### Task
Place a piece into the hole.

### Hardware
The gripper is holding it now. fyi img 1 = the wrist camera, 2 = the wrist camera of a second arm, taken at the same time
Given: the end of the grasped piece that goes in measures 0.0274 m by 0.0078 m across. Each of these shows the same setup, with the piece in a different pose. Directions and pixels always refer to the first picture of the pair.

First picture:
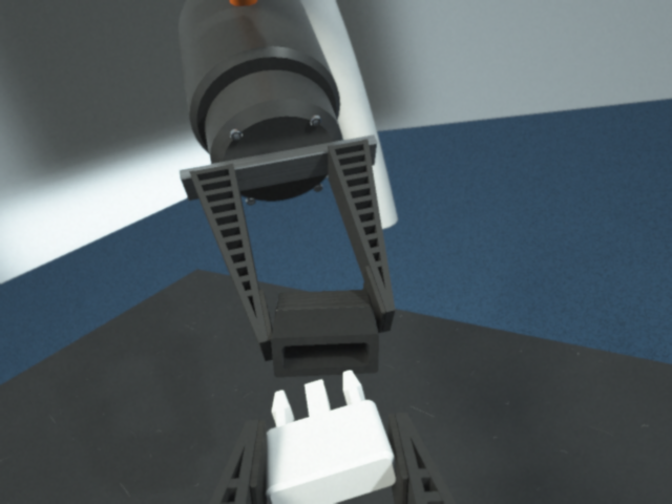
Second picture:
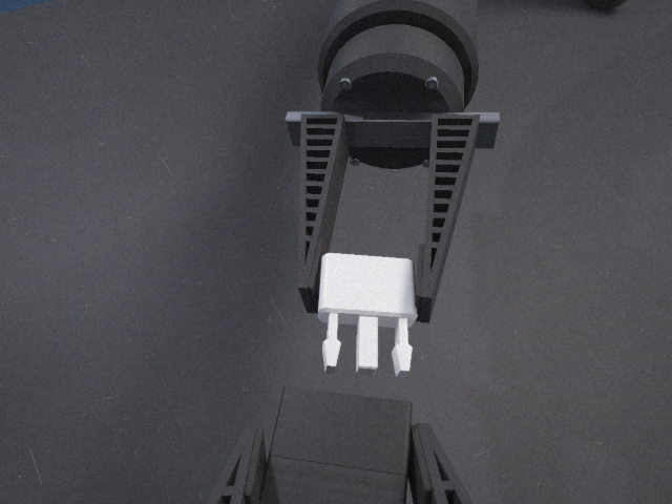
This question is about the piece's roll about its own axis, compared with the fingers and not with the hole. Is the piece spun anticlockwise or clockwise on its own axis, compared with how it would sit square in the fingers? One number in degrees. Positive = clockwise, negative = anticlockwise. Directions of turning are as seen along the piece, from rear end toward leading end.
-12

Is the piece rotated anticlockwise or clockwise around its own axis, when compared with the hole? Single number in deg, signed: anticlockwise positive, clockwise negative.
+12

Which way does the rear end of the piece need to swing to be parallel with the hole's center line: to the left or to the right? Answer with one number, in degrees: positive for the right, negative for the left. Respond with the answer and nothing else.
-6

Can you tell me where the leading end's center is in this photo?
[316, 391]

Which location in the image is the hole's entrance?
[325, 356]

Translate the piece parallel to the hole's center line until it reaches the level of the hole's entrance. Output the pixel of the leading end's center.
[316, 368]

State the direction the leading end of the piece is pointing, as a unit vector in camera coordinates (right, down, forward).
[-0.15, -0.32, 0.93]

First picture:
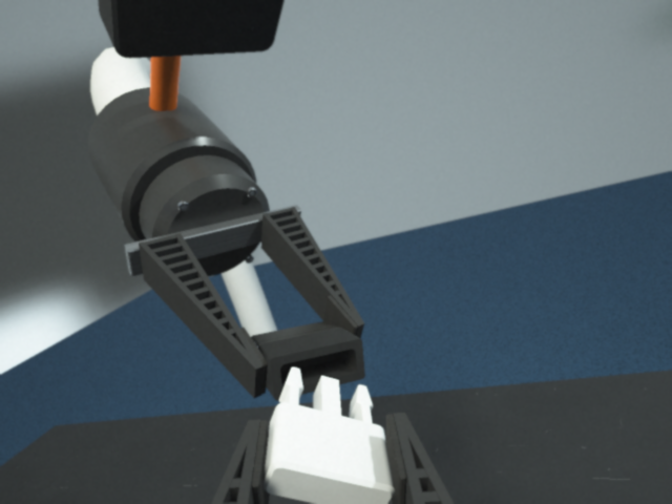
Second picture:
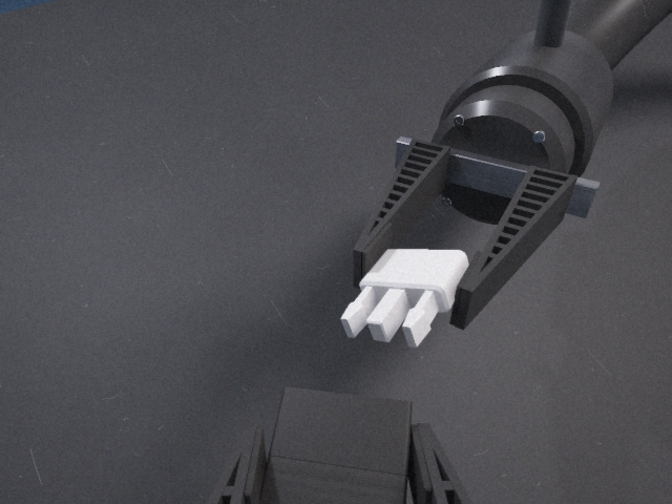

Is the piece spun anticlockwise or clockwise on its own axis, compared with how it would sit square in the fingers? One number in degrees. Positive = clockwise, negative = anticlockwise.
+21

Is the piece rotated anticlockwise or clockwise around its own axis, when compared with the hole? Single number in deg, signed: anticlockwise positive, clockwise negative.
-21

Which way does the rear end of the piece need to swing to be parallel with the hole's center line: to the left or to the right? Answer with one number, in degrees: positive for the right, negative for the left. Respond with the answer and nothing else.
+19

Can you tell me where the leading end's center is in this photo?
[325, 386]

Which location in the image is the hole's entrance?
[319, 368]

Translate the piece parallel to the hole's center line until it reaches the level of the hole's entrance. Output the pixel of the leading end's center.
[303, 365]

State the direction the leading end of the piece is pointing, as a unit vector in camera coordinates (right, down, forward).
[-0.04, -0.39, 0.92]

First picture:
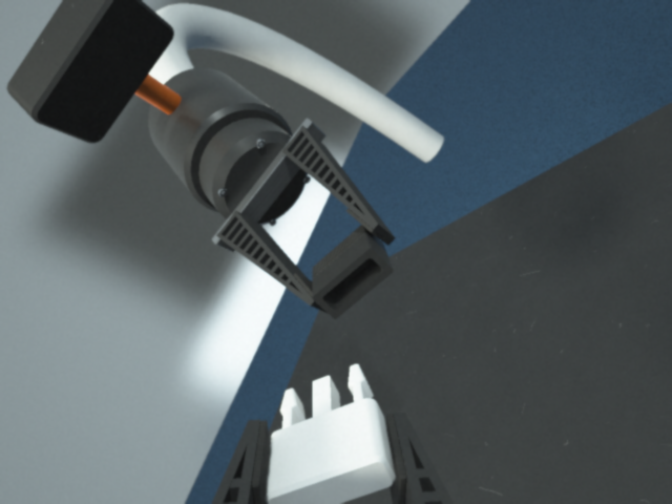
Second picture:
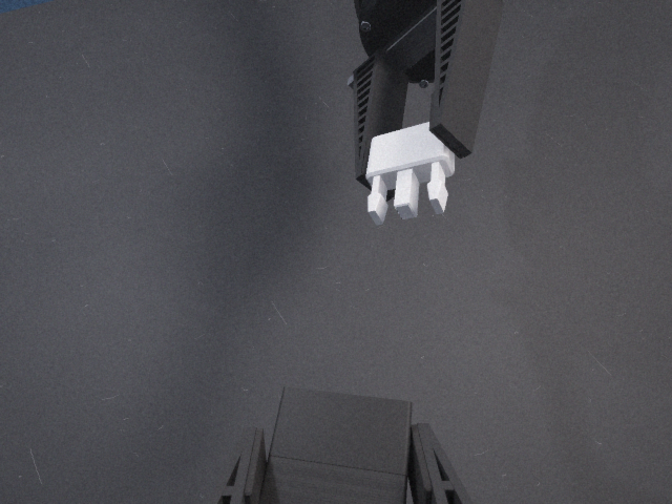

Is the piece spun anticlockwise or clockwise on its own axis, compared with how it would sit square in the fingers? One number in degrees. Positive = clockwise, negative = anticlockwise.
-22

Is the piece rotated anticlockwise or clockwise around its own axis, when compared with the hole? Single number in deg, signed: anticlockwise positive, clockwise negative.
-20

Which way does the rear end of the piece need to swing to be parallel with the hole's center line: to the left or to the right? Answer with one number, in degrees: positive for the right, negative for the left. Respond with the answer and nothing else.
0

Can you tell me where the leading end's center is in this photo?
[326, 386]

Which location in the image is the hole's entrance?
[352, 284]

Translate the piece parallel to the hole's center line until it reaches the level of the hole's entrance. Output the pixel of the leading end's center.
[322, 290]

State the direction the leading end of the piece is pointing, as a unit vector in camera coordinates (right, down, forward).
[-0.04, -0.39, 0.92]

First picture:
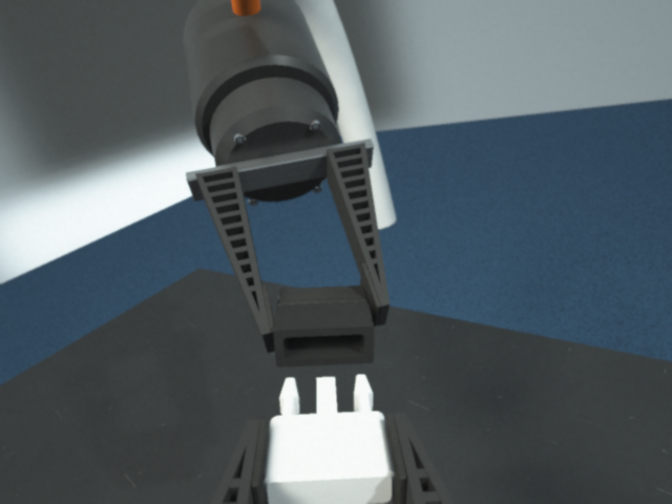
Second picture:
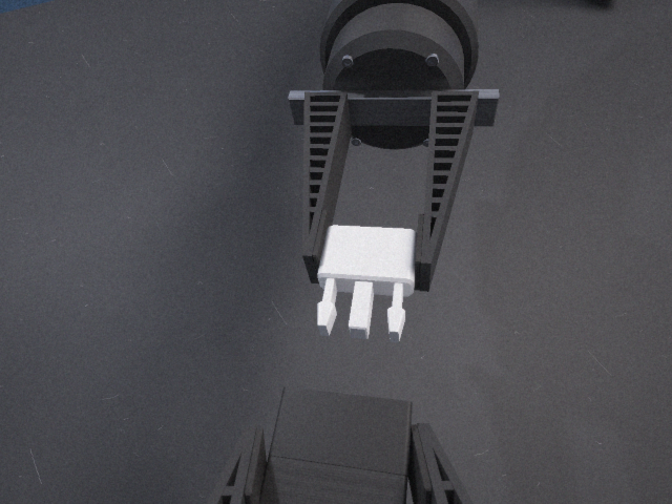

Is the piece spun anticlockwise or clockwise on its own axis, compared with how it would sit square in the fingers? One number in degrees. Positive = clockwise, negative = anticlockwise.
0

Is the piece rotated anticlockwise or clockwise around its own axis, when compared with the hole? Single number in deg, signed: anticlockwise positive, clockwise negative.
0

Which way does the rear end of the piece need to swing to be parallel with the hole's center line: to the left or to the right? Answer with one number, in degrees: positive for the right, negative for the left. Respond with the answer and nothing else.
0

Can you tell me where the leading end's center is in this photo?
[326, 386]

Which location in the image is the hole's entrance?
[324, 347]

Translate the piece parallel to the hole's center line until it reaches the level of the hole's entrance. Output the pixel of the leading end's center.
[324, 347]

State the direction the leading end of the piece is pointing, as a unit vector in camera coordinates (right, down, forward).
[-0.04, -0.39, 0.92]

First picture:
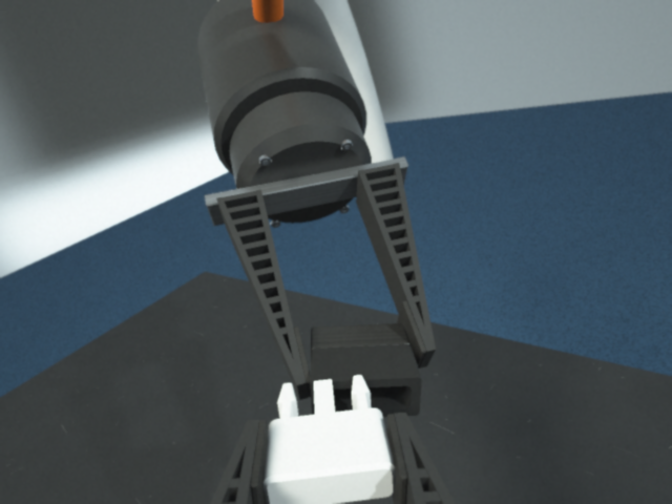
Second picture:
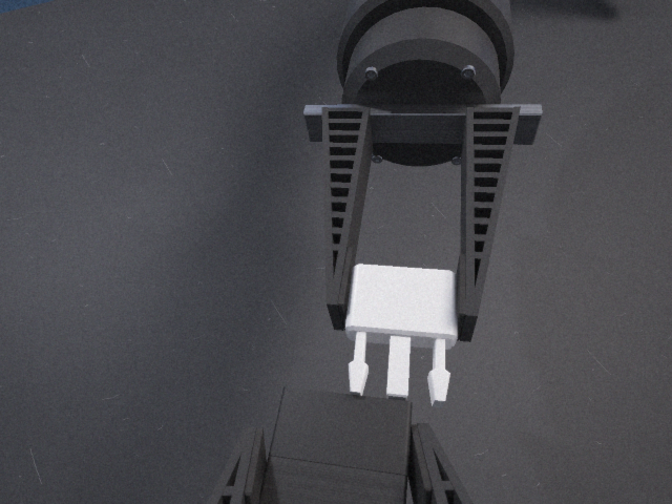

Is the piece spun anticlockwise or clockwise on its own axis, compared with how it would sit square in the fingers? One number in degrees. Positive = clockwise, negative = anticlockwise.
-4

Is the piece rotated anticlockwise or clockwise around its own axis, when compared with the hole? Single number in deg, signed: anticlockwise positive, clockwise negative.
+3

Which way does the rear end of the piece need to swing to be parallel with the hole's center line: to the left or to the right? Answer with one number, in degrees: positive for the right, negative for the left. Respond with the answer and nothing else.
-2

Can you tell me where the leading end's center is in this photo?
[323, 389]

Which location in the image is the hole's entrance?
[366, 399]

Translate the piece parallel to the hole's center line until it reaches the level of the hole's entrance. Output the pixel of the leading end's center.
[323, 388]

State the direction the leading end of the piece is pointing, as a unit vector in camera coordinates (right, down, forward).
[-0.07, -0.34, 0.94]
